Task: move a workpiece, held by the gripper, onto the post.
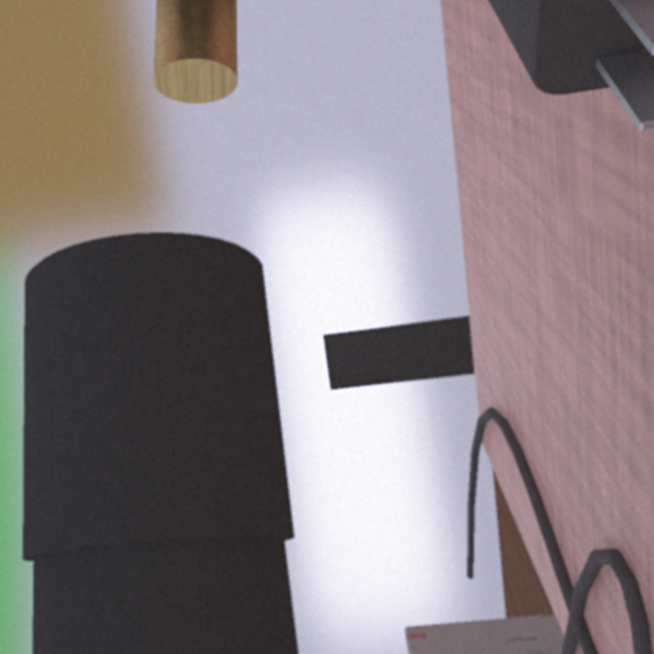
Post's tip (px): [195, 82]
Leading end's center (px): [145, 277]
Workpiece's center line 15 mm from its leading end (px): [156, 484]
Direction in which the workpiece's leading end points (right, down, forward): [-0.08, -0.91, 0.41]
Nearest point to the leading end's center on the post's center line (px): [192, 288]
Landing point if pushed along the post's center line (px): [152, 66]

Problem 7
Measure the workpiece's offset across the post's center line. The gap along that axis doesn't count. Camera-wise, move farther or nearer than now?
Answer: Farther

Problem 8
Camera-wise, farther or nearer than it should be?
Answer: Nearer

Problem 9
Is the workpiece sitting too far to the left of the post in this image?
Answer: Yes

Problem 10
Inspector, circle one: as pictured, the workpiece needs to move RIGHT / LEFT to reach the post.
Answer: Right

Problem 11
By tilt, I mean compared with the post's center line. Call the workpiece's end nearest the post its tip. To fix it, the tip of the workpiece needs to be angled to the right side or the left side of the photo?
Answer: It needs to be angled to the right side.

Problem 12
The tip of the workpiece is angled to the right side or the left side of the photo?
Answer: It is angled to the left side.

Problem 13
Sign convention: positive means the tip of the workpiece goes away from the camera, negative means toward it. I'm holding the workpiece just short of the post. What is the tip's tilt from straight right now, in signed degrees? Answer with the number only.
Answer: 1.8

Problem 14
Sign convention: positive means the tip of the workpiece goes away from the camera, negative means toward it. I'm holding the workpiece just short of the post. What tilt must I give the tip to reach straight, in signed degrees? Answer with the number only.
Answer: -1.8
